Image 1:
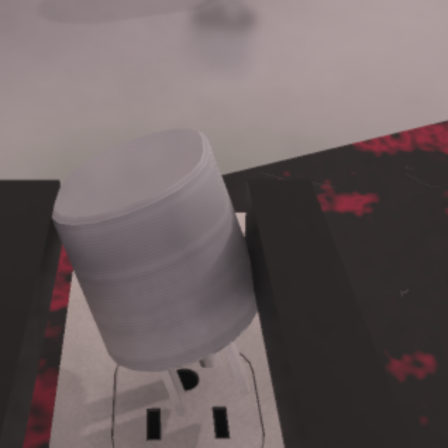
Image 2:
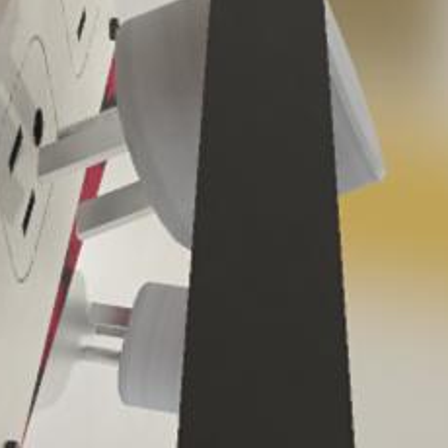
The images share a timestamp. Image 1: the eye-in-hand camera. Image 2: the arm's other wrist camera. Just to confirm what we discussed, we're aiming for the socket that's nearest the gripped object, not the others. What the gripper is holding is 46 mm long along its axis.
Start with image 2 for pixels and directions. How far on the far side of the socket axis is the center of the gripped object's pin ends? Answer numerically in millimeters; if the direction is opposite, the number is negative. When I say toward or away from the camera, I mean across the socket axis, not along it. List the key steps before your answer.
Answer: Image 2: tip at (59, 171), socket at (30, 155)
Image 1: tip at (212, 380), socket at (185, 402)
Let g be the gap along the axis, d the offset away from image 2's camera, and s the offset downward in image 2
s ≈ 2.2 mm
In image 2 it looks 4.5 mm out along the axis: 0.97 g + 0.25 d = 4.5
In image 1 it looks 5.3 mm across the axis (right is positive): 0.68 d + 0.73 s = 5.3
Solving: g = 3.2 mm, d = 5.4 mm
Final answer: 5.4
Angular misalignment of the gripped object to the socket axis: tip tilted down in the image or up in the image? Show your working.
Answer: Tip at (59, 171)
30 mm back along its center line: (242, 99)
If it were straight, that would be at (257, 172)
The difference has a component of 71.6 px up in the image
At about 6.82 px/mm, that's 71.6 / 6.82 = 10.5 mm
Its back end leans asin(10.5 / 30) = 20° that way, so its tip points down in the image
Final answer: down
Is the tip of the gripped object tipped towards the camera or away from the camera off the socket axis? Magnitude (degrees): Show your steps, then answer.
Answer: If it were straight, the gripped object would be seen about 77° from end-on
It's seen about 71° from end-on
Its back end leans 77 - 71 = 6° towards the camera, so its tip points away from the camera
Final answer: away, 6°
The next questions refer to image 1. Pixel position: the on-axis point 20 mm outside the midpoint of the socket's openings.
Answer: (185, 318)
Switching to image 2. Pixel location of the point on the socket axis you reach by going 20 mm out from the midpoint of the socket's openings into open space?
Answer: (165, 156)
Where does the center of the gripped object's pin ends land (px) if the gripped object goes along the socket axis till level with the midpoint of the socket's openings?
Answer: (38, 171)
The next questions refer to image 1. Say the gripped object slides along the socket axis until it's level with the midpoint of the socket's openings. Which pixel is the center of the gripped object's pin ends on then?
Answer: (212, 393)
